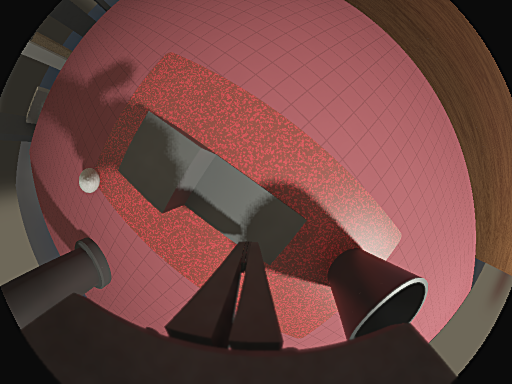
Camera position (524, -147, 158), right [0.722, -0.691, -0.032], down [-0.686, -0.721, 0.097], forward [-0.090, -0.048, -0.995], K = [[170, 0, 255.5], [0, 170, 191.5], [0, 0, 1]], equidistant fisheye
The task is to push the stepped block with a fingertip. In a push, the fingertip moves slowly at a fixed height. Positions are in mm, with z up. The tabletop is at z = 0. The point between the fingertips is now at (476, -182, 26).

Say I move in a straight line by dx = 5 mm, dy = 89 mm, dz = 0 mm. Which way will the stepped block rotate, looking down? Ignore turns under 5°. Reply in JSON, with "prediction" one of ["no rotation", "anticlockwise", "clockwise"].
{"prediction": "no rotation"}
